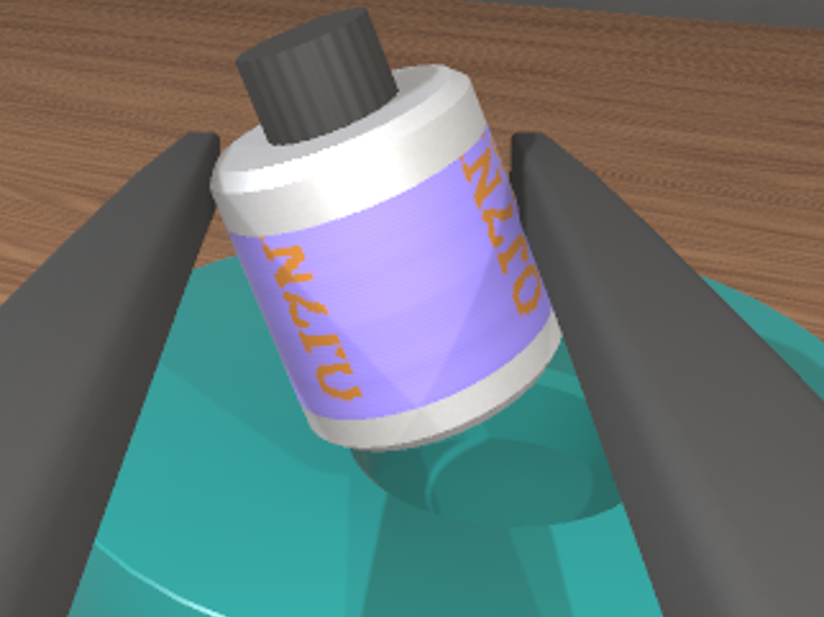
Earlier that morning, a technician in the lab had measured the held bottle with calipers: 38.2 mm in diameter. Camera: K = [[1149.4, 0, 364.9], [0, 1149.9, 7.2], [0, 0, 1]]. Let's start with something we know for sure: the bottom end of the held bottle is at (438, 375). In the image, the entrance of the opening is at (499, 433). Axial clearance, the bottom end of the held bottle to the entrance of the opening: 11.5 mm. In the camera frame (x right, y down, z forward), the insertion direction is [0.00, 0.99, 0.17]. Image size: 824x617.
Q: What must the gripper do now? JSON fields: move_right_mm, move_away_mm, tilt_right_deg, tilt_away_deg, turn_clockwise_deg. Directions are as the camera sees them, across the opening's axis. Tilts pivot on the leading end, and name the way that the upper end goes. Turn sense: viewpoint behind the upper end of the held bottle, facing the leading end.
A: {"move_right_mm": 8.9, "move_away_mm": 5.6, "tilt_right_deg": 21, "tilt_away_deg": 1, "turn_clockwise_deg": 0}
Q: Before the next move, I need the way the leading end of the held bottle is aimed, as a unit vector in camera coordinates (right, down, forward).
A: [0.36, 0.92, 0.13]
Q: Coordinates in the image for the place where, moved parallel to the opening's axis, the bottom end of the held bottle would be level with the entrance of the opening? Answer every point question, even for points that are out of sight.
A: (437, 451)
